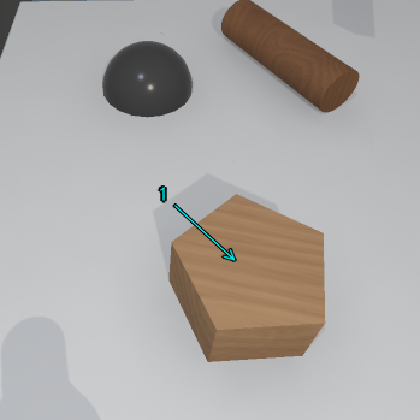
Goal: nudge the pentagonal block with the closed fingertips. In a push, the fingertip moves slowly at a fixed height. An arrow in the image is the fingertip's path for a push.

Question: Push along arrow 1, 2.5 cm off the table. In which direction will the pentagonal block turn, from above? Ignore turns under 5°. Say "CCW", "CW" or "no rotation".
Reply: no rotation
